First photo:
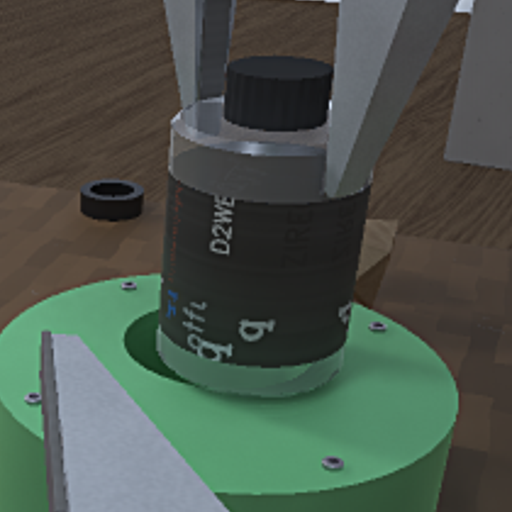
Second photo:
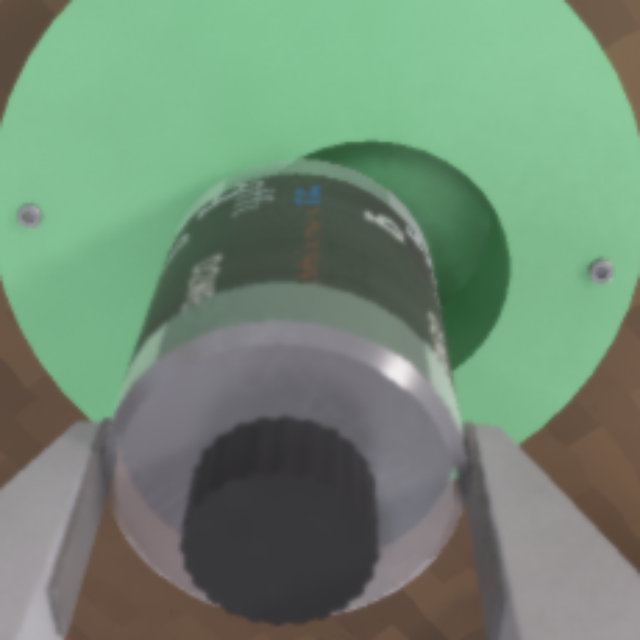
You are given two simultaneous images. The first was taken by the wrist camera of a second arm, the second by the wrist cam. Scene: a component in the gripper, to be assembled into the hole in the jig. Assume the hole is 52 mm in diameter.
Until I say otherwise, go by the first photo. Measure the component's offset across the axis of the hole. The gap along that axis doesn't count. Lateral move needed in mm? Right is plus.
-8.2 mm
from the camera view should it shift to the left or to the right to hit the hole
to the left
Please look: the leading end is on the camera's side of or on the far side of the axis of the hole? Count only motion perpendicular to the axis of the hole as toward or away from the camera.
Camera's side
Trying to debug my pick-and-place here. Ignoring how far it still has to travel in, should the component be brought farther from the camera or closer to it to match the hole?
Farther
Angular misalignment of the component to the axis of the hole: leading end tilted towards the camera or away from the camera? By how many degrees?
0°
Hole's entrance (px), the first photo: (217, 343)
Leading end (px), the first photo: (247, 356)
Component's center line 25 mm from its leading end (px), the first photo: (257, 270)
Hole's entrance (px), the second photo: (369, 276)
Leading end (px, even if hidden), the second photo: (299, 280)
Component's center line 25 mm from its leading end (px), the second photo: (294, 347)
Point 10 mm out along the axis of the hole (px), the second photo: (370, 300)
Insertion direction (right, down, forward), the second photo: [0.01, -0.57, 0.82]
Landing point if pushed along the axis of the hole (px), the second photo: (299, 276)
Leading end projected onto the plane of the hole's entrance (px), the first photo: (246, 362)
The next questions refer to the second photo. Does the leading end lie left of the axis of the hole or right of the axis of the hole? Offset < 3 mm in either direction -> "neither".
Left
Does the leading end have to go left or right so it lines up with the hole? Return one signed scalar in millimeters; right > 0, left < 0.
12.7
